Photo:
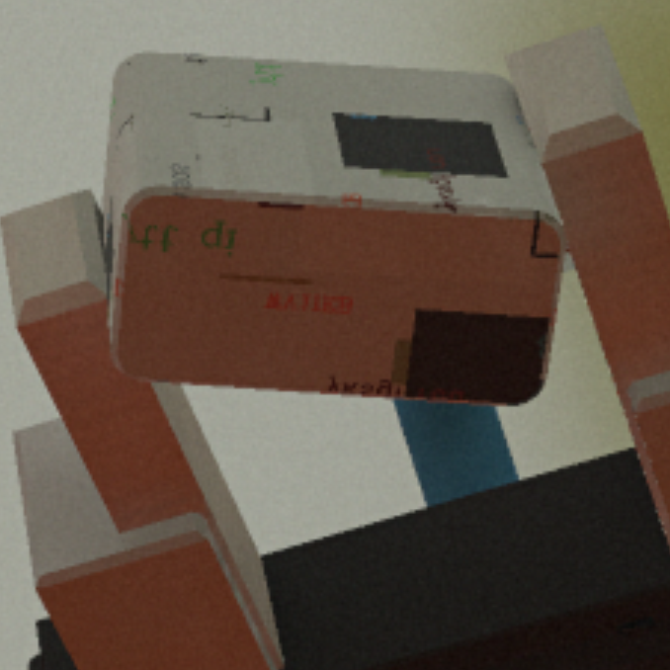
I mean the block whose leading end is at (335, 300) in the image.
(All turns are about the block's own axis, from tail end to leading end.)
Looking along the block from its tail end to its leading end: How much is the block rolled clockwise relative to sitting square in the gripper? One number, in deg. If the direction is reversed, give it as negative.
-23.8
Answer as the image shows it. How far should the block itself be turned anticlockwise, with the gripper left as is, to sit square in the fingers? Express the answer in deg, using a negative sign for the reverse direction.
23.8
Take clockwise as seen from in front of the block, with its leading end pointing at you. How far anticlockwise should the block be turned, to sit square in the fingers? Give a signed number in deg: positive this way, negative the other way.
23.8
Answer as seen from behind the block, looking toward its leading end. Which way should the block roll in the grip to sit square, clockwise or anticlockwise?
Clockwise
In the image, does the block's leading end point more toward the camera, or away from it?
Toward
